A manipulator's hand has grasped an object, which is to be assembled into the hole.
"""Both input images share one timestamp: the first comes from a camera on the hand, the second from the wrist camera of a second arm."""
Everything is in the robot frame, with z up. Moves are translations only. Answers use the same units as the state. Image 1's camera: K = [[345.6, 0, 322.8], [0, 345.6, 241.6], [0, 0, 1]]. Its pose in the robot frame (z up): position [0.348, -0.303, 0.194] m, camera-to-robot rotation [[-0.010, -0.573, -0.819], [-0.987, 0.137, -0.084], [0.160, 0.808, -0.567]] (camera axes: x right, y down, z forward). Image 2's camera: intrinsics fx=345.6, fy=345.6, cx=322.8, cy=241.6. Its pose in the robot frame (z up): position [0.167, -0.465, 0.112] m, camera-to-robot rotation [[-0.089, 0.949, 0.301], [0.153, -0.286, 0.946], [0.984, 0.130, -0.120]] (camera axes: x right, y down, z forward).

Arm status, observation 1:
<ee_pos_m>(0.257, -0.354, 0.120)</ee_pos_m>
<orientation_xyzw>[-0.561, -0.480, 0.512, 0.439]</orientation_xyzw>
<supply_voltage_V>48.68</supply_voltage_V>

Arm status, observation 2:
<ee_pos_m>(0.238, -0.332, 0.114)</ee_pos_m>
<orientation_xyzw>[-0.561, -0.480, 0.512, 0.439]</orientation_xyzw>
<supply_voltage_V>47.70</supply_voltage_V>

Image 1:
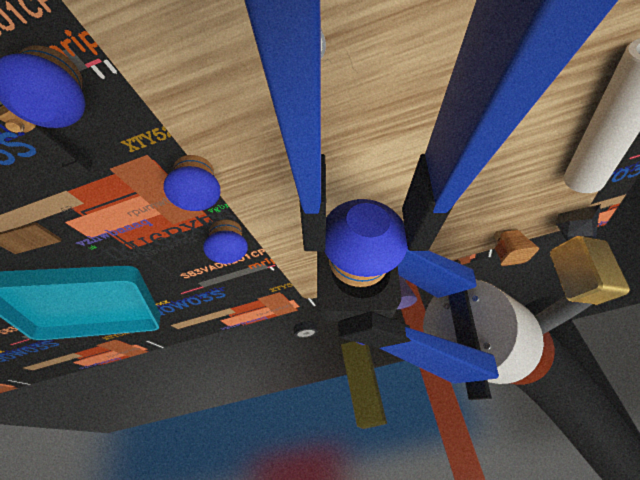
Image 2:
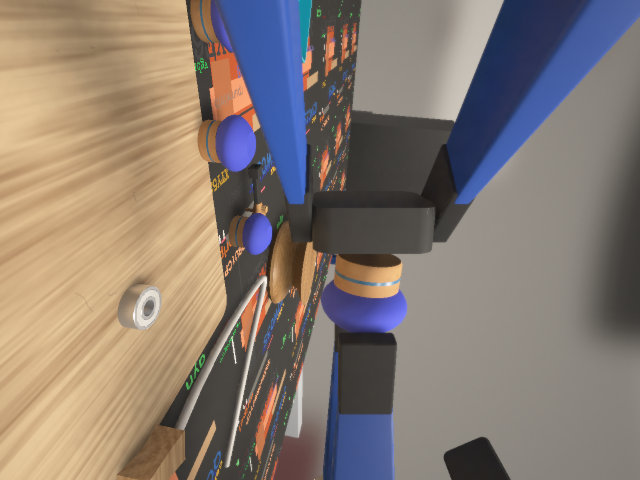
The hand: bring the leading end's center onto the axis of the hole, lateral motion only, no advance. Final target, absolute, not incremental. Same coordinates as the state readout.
(0.238, -0.334, 0.115)
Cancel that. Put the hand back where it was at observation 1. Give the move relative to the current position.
(0.019, -0.022, 0.006)
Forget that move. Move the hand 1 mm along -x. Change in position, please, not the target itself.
(-0.001, 0.000, 0.000)
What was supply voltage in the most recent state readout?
47.70 V
